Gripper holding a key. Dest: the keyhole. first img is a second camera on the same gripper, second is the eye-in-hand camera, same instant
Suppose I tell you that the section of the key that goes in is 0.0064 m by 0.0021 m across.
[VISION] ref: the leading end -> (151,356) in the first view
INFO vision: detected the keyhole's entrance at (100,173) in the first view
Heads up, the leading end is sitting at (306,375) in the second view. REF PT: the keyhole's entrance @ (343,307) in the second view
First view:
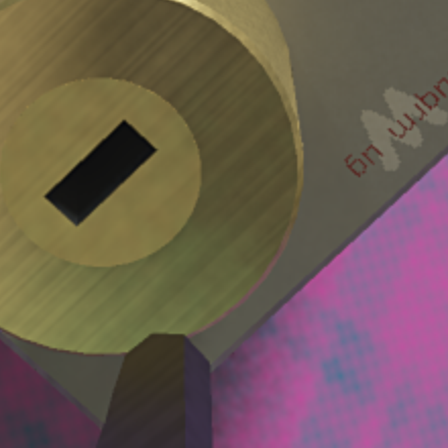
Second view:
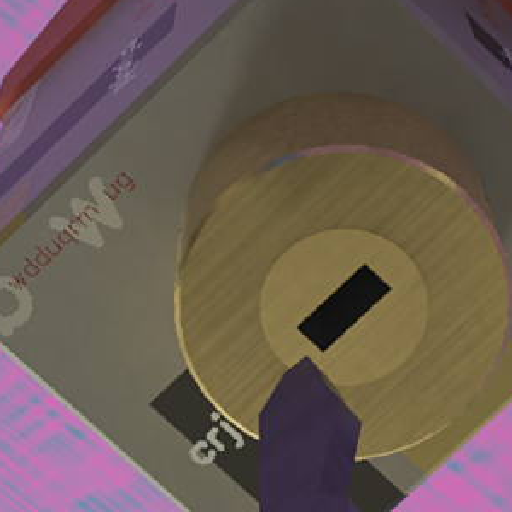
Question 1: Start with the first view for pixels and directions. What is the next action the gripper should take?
Roll the key 5° anticlockwise, as seen from its rear end. Shift the key 3.4 mm to the left and 3.0 mm nearer to the camera. Then slide it straight in.
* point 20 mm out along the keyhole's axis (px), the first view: (88,327)
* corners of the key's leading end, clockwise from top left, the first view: (125,353), (152,332), (177,359), (151,380)
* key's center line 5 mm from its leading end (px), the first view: (151,403)
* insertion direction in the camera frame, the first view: [0.00, -0.22, 0.98]
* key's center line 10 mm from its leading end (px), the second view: (311,452)
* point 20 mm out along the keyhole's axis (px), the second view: (359,440)
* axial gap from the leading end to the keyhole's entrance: 17.3 mm
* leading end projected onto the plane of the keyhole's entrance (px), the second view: (299,267)
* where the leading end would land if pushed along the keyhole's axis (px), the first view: (154,220)
